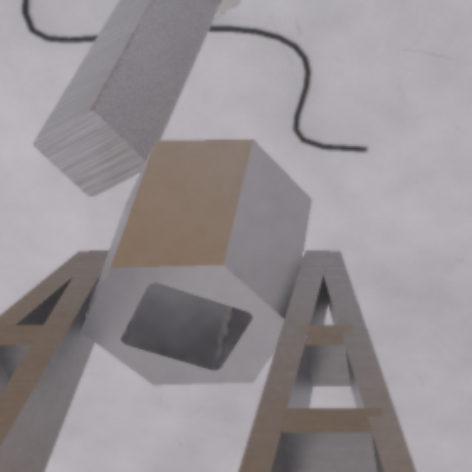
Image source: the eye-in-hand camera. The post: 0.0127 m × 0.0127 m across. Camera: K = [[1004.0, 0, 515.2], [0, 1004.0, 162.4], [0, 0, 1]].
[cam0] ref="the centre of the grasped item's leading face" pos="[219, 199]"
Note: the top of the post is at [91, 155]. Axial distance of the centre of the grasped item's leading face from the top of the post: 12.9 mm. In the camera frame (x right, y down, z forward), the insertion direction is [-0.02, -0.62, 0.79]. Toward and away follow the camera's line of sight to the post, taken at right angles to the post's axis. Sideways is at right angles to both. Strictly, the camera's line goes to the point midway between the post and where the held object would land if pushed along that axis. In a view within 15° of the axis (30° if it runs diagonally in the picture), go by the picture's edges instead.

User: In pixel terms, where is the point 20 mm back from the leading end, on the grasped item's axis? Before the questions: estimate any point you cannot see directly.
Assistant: [192, 306]

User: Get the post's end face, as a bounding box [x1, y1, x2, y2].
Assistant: [30, 109, 151, 198]

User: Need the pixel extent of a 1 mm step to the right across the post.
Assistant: 7.0

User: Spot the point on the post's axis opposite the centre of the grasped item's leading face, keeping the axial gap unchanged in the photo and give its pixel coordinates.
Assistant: [63, 209]

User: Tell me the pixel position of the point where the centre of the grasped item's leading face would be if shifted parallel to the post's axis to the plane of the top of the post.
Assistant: [238, 145]

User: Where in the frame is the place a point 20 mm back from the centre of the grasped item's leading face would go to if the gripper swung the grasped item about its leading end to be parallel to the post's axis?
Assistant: [185, 300]

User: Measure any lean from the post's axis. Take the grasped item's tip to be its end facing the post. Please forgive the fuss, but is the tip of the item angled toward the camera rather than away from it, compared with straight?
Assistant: Yes

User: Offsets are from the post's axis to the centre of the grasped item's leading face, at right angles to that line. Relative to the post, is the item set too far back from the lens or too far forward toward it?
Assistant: Too far forward toward the lens, 12.5 mm.

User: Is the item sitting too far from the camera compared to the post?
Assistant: No

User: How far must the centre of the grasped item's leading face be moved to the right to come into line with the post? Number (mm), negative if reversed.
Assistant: -19.1

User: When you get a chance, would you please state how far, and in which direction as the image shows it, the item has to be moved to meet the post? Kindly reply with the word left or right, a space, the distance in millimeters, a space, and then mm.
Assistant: left 19.1 mm

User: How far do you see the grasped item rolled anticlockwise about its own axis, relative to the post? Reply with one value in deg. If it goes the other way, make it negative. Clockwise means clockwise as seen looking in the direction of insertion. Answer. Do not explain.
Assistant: 30
